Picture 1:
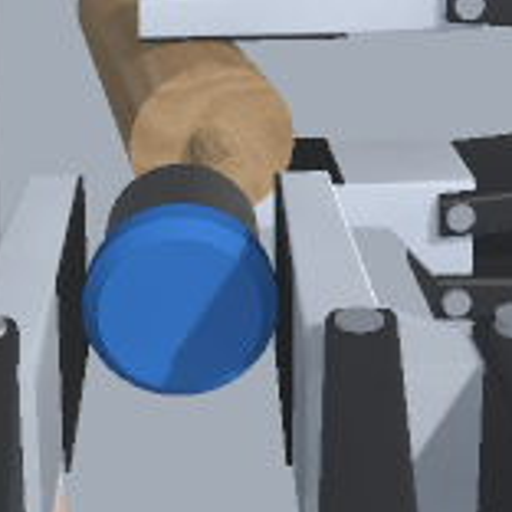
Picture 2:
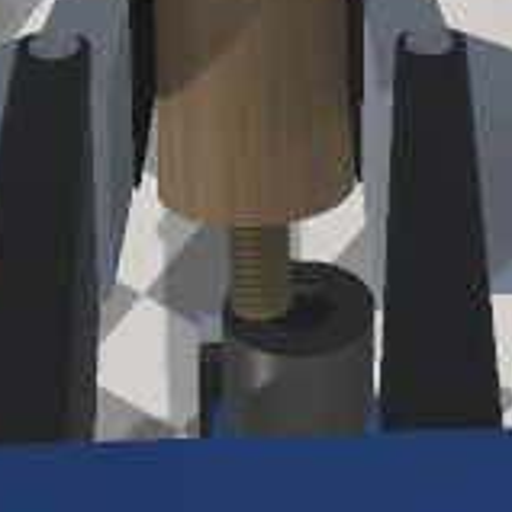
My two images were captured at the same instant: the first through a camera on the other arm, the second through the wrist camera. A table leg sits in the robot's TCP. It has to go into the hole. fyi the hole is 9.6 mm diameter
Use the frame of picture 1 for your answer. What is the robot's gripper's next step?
Swing the table leg's tail end 11° right, pivoting on its leading end. Move the table leg 0.74 cm left and 0.50 cm farther from the camera. Then push it straight in.
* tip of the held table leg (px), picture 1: [236, 183]
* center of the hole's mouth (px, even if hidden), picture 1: [182, 235]
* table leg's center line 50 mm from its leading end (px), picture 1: [171, 75]
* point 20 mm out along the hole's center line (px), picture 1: [184, 184]
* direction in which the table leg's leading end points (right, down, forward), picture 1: [0.28, 0.32, -0.91]
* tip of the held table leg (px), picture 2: [261, 305]
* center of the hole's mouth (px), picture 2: [299, 306]
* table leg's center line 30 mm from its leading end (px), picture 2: [253, 80]
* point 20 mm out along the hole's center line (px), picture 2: [300, 179]
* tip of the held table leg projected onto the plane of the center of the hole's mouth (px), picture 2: [261, 344]
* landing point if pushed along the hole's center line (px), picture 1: [237, 199]
